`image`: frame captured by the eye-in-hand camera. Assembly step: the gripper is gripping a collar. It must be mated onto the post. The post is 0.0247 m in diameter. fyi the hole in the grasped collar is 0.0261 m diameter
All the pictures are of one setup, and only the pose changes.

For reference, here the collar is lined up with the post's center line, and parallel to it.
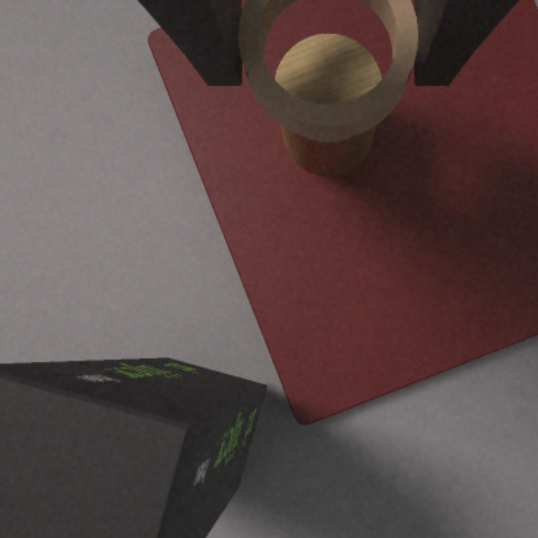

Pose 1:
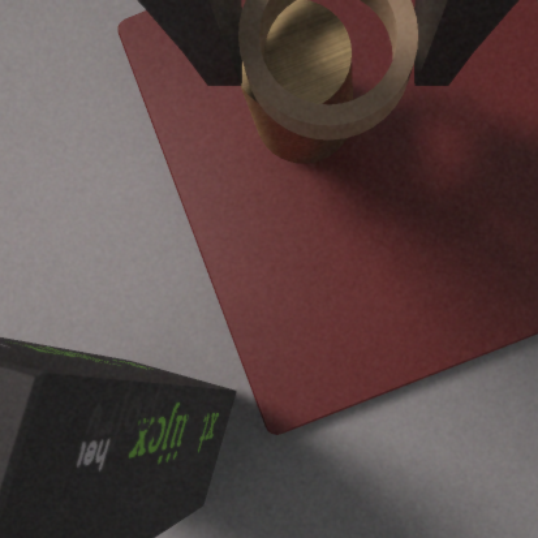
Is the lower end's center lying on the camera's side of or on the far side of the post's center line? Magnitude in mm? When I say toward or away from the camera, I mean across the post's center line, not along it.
camera's side, 3.2 mm
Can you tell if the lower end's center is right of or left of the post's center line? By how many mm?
right, 7.3 mm
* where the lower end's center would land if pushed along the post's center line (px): (328, 63)
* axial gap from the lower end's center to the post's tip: 2.5 mm
